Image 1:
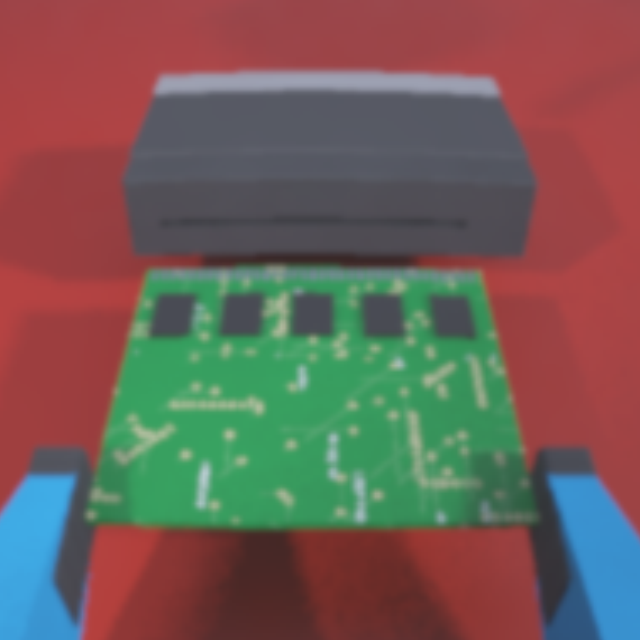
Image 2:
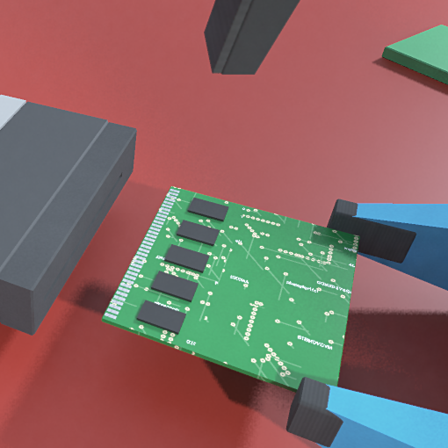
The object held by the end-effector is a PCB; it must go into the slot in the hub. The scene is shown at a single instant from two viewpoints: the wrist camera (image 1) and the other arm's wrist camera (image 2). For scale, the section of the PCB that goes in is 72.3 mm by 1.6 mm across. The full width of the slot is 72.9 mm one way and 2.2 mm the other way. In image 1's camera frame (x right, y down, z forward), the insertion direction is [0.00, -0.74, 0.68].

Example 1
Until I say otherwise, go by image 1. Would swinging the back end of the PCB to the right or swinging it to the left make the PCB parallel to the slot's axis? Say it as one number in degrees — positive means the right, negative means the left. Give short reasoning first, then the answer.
Leading end at (313, 270)
50 mm back along its center line: (312, 443)
If it were straight, that would be at (313, 443)
The difference has a component of 1.5 px to the left
At about 5.89 px/mm, that's 1.5 / 5.89 = 0.3 mm
Its back end leans asin(0.3 / 50) = 0° that way
Answer: 0
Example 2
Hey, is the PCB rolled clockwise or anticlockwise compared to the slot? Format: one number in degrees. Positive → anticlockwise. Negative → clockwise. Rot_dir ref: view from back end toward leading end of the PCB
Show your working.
Across its leading end, its midline runs from (155, 272) to (472, 273)
Matched to the slot, that would run from (155, 272) to (472, 273)
So it's rolled about 0°
Answer: 0
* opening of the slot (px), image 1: (313, 221)
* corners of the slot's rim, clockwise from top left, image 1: (163, 220), (463, 220), (462, 228), (164, 228)
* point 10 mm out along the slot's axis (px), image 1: (313, 245)
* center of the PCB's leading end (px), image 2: (139, 246)
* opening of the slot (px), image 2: (87, 230)
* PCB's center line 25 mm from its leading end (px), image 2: (211, 268)
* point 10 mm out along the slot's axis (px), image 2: (113, 238)
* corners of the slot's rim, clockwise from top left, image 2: (121, 173), (121, 177), (45, 299), (45, 295)
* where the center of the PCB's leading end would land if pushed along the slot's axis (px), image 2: (87, 230)
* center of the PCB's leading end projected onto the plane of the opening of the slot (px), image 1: (313, 222)
